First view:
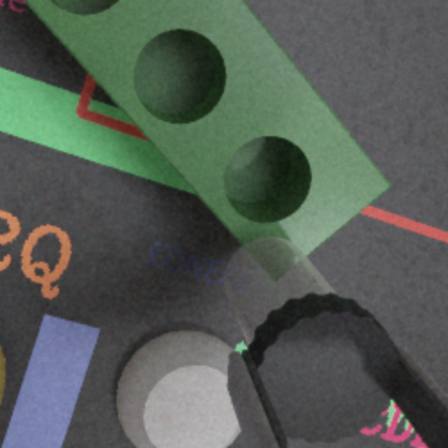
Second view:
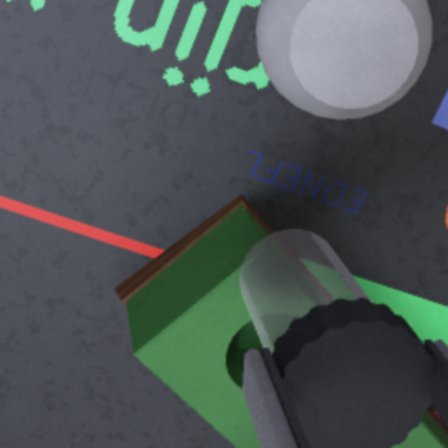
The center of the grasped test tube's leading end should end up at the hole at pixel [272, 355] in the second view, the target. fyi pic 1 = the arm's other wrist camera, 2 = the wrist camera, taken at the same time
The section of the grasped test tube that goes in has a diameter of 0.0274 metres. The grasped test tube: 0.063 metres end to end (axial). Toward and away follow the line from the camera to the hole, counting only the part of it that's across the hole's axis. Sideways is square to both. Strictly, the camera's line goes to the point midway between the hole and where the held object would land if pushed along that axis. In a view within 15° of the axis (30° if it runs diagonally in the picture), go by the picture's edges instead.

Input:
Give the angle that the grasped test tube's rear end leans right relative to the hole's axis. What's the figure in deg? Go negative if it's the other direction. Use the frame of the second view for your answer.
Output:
-0.2
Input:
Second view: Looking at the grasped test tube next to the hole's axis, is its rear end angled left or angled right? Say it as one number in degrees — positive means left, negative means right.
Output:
+0.2
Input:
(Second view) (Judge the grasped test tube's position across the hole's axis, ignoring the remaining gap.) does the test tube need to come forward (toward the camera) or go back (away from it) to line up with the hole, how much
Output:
back, 25.8 mm
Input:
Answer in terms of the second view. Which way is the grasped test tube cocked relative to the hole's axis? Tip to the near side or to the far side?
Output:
Far side
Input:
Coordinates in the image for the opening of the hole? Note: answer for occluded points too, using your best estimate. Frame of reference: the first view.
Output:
(267, 180)
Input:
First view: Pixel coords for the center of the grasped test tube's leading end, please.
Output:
(266, 276)
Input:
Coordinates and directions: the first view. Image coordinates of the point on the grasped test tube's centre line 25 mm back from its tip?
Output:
(286, 309)
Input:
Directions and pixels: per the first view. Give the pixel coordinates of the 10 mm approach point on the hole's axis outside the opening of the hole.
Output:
(274, 186)
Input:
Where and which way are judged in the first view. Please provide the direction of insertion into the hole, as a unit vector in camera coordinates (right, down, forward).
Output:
[-0.06, -0.27, 0.96]
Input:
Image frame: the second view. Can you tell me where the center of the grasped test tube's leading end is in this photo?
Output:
(288, 275)
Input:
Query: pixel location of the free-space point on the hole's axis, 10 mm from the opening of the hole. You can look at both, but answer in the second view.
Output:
(280, 373)
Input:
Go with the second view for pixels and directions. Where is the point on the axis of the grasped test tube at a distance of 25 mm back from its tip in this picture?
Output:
(311, 315)
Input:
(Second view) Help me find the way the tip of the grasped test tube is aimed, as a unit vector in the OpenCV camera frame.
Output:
[-0.09, -0.30, 0.95]
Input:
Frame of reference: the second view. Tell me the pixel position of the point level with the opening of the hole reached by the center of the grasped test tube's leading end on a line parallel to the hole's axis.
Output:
(282, 263)
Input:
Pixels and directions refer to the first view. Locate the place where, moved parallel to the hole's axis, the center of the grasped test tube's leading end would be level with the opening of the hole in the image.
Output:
(261, 268)
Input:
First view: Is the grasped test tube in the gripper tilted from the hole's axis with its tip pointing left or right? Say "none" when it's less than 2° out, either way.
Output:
none
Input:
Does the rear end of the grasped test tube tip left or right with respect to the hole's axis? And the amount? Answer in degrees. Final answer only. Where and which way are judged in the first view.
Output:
1.4° right
